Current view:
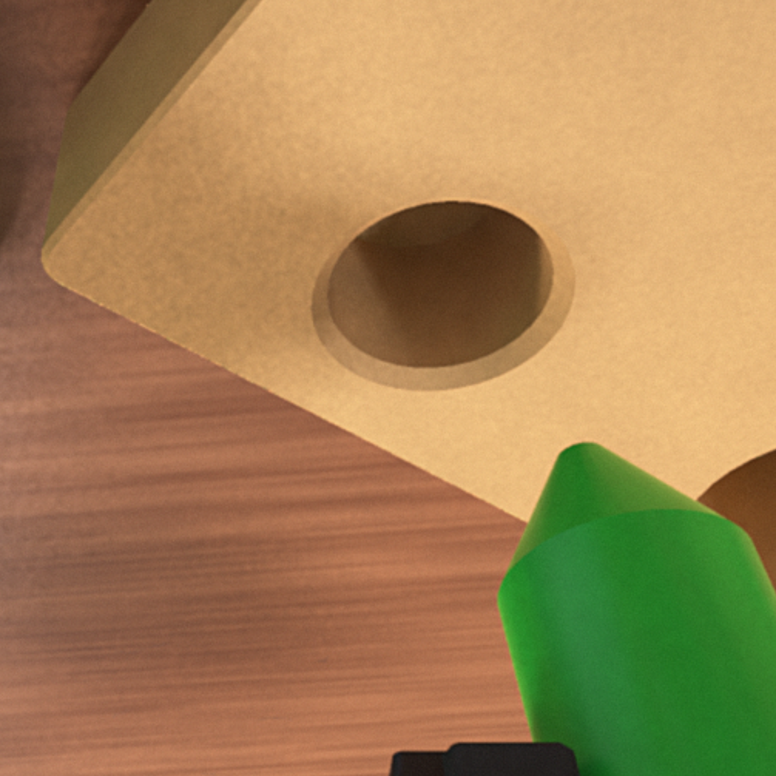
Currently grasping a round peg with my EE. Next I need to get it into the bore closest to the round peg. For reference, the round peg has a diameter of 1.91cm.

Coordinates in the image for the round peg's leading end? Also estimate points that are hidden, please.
(580, 457)
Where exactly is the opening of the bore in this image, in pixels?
(442, 301)
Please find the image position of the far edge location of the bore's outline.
(465, 375)
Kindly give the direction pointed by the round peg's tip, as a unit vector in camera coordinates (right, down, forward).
[-0.06, -0.67, 0.74]
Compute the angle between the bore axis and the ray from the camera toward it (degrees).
44
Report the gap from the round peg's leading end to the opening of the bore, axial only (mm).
23.3
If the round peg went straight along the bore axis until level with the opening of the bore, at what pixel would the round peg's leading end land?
(521, 270)
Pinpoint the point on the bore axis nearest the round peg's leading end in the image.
(485, 488)
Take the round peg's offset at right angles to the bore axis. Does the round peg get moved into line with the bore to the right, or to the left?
left
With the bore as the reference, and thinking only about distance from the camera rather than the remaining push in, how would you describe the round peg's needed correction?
Further from the camera
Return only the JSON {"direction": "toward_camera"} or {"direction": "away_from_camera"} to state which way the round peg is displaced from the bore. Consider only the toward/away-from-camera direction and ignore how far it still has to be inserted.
{"direction": "toward_camera"}
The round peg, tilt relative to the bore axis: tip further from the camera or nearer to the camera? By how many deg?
4° nearer
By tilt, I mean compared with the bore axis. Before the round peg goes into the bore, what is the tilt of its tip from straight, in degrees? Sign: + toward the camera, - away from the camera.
+4°
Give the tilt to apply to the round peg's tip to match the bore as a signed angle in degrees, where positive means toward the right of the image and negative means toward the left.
+2°
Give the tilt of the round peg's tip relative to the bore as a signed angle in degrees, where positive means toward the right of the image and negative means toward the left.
-2°
